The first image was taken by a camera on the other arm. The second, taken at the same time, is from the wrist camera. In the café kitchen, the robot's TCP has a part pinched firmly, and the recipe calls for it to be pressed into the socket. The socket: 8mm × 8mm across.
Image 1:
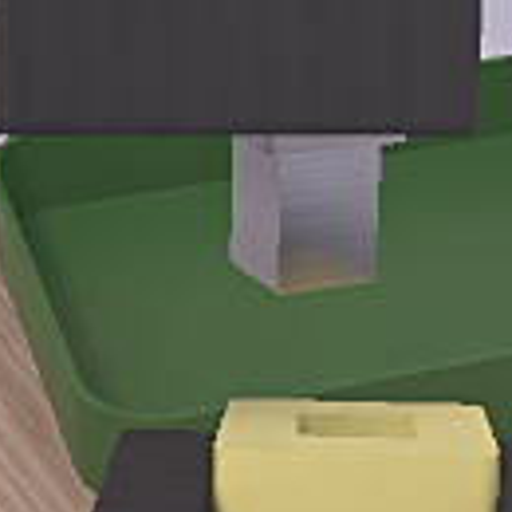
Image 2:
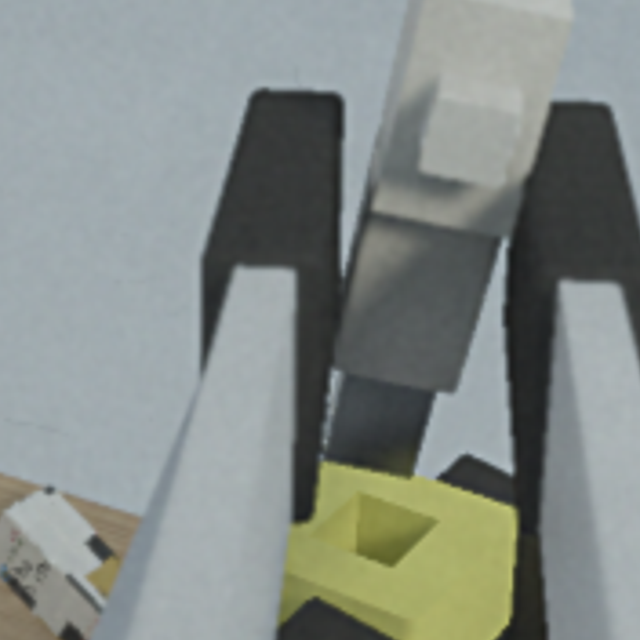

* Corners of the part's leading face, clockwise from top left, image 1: (231, 263), (325, 251), (375, 281), (277, 295)
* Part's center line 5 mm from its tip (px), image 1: (304, 198)
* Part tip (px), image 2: (369, 444)
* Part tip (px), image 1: (302, 272)
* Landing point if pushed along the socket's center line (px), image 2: (365, 556)
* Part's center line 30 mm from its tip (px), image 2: (459, 105)
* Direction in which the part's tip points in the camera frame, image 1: [-0.02, 0.92, 0.40]
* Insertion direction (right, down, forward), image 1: [-0.02, 0.98, 0.20]
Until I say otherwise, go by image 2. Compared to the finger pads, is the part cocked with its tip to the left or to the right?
Left
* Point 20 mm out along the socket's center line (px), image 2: (382, 310)
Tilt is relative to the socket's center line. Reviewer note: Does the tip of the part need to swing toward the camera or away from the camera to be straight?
The tip needs to swing 6° toward the camera.
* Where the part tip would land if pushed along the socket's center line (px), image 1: (298, 427)
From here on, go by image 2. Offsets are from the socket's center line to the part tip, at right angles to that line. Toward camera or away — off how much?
4 mm toward the camera.
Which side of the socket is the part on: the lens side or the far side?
the lens side
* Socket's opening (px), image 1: (356, 425)
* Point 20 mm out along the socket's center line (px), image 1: (364, 123)
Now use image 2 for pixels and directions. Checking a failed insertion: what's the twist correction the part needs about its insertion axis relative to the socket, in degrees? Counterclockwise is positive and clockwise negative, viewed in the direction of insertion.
-28°
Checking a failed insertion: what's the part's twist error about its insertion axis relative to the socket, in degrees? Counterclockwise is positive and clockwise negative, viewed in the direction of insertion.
28°
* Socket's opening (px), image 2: (374, 528)
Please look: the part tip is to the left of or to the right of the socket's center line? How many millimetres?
Left, 1 mm
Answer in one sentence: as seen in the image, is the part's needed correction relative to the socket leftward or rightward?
Its needed correction is rightward.
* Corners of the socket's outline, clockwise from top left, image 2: (307, 536), (358, 490), (441, 520), (392, 568)
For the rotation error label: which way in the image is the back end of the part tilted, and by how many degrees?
Right, 11°
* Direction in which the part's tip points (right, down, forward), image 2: [-0.20, 0.86, 0.47]
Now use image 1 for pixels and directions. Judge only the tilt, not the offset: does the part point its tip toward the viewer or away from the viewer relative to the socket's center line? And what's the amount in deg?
Away, 12°
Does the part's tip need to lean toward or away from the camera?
It needs to lean toward the camera.
